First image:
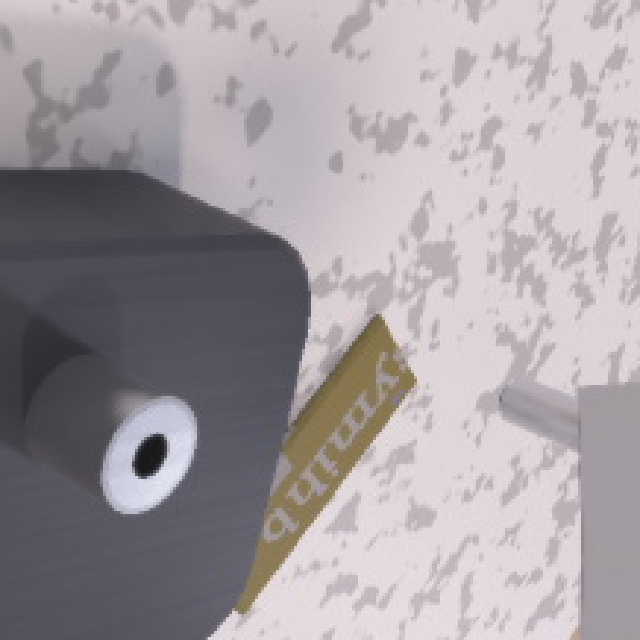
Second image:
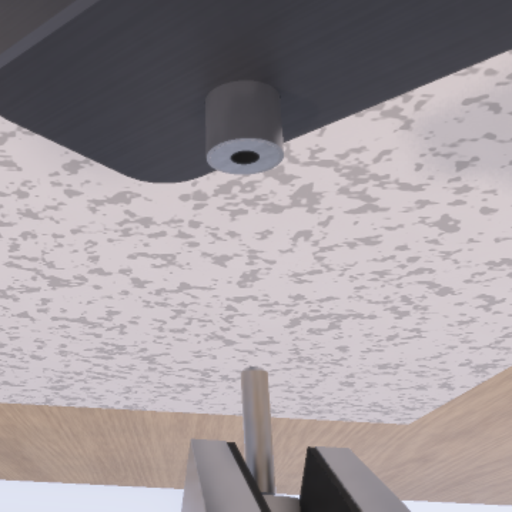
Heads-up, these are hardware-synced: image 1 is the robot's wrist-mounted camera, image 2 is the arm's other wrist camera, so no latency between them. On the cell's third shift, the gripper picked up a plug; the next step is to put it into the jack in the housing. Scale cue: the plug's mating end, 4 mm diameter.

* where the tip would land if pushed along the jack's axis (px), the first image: [277, 284]
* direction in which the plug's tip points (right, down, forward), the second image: [0.04, -0.89, 0.45]
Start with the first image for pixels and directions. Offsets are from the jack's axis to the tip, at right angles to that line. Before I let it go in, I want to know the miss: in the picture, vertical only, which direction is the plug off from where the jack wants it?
Up
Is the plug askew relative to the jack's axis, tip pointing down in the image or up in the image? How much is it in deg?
down, 2 degrees
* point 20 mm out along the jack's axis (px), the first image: [323, 554]
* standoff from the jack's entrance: 26 mm
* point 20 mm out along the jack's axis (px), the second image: [251, 288]
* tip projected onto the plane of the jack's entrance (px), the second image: [246, 212]
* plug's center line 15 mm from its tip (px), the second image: [260, 475]
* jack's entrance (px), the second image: [244, 157]
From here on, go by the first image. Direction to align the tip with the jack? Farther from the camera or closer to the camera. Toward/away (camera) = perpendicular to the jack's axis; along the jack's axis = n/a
closer
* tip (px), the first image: [509, 395]
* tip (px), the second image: [253, 368]
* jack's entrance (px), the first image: [150, 455]
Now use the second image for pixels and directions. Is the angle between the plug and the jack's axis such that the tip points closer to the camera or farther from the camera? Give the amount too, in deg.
closer, 1 degree
